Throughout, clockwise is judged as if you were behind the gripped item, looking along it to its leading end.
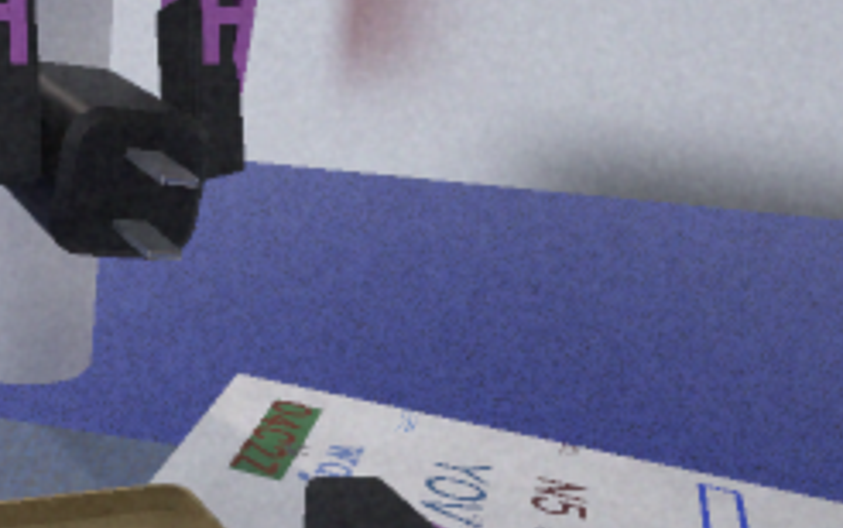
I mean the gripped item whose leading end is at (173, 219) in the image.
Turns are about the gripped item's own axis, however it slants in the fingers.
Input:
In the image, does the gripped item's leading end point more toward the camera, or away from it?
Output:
toward
